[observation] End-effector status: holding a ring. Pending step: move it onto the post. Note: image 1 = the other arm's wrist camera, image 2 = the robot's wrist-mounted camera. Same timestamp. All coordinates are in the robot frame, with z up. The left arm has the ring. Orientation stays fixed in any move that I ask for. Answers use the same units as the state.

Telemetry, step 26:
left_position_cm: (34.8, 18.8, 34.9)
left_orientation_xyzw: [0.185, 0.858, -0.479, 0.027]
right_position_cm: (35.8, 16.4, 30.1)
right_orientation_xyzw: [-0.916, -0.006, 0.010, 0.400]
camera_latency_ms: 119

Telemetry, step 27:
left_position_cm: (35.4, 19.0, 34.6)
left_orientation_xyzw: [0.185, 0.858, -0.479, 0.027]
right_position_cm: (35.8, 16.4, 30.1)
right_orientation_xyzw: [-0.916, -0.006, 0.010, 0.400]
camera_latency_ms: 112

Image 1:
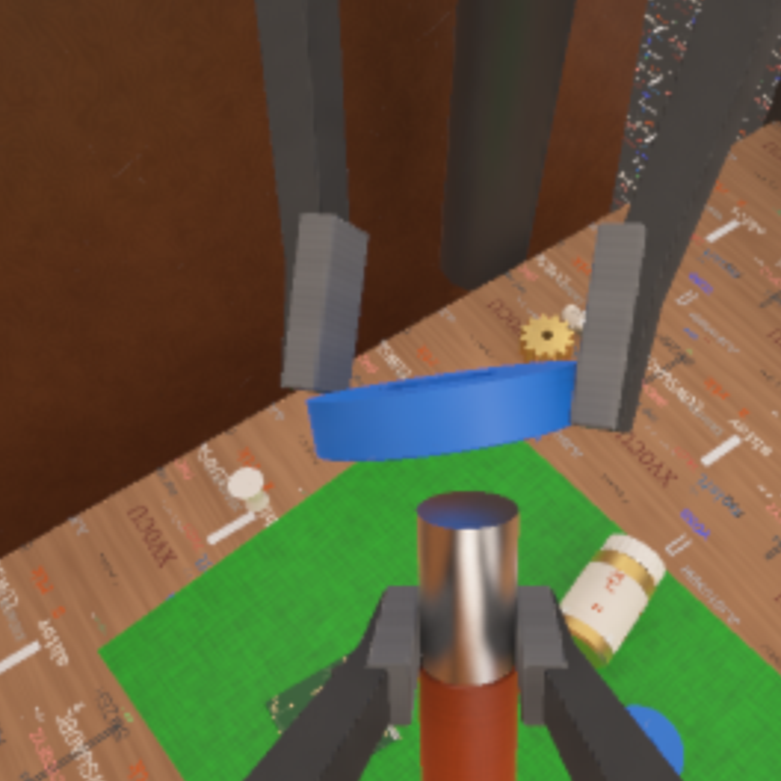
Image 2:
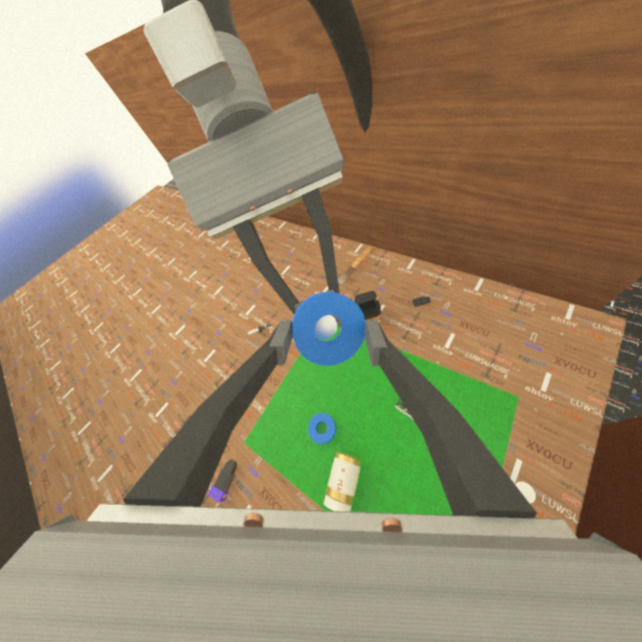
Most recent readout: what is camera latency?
112 ms
